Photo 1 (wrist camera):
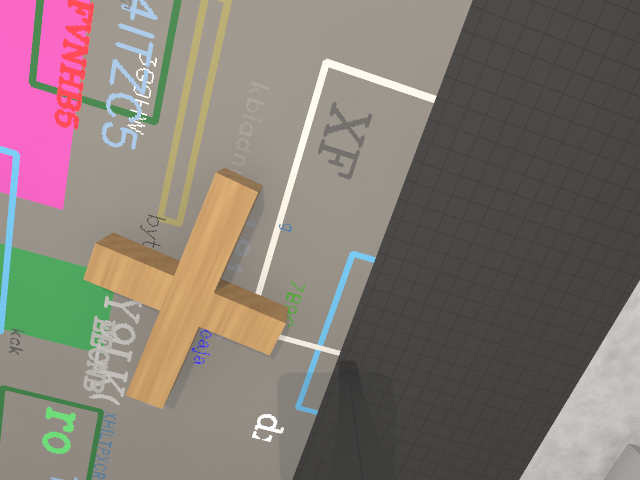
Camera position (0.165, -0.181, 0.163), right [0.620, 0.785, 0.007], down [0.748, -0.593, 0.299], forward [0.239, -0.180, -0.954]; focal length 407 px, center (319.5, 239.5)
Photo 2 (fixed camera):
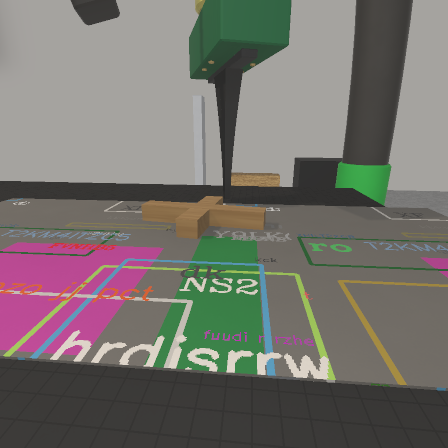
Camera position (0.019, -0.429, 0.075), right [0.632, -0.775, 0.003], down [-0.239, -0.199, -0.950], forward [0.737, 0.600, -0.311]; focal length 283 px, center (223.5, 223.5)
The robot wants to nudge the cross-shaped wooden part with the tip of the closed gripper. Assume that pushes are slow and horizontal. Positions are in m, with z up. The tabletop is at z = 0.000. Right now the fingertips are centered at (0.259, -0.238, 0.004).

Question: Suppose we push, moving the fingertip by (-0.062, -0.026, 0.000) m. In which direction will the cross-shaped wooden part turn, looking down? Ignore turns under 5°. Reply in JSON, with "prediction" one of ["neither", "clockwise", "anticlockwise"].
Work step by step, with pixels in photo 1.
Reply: The push goes from (347, 365) to (210, 301).
In photo 1, it goes mostly left.
The center of mass is at (191, 294).
The push's line passes through the center of mass.
Pushing left, through the center of mass, slides it with almost no turn.
Answer: {"prediction": "neither"}

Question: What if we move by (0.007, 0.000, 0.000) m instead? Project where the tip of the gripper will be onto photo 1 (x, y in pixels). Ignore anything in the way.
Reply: (356, 375)

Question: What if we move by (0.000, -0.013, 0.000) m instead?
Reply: (324, 380)
